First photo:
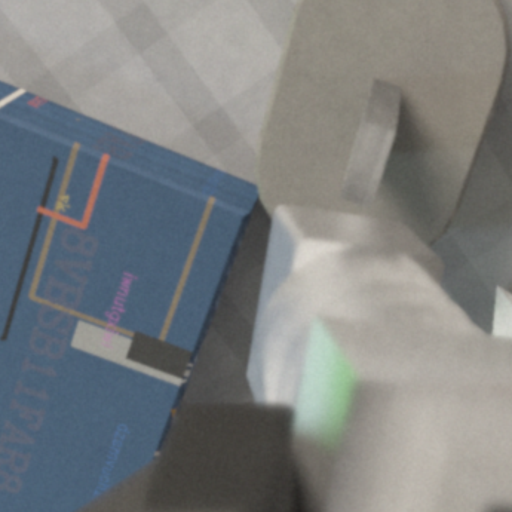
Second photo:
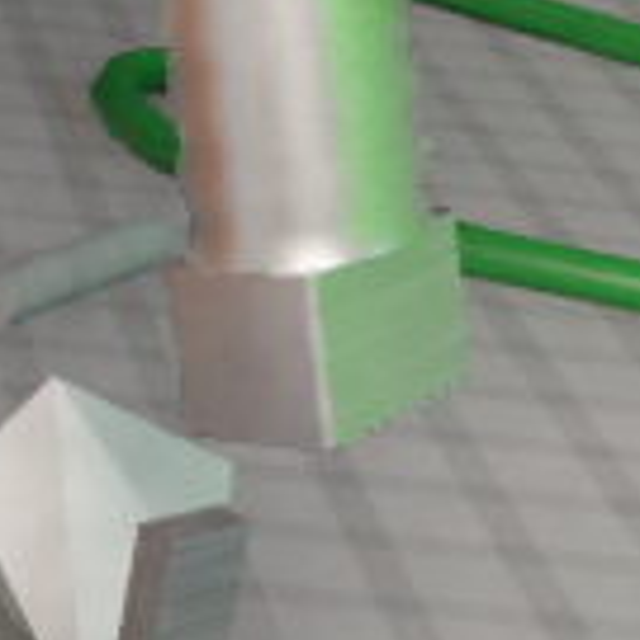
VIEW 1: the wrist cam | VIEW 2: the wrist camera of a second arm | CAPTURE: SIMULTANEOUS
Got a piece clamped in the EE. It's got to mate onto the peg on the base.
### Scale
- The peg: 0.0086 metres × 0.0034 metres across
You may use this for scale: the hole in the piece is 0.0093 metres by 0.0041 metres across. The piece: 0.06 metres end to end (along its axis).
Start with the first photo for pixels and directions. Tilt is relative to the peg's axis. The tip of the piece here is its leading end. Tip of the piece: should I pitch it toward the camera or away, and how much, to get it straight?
Toward, 8°

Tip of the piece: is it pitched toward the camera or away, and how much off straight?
Away, 8°

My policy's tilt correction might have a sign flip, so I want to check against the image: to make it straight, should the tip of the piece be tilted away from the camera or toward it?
The tip should be tilted toward the camera.

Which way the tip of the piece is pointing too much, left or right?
It points too much to the left.

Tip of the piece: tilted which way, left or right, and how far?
15° to the left

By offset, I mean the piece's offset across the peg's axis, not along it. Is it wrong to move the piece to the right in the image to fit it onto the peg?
No

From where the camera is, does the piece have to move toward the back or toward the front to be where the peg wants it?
front

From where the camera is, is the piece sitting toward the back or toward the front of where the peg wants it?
back

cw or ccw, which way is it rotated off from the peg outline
ccw

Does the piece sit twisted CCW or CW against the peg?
It sits twisted 6° CCW.

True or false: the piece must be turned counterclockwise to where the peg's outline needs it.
False
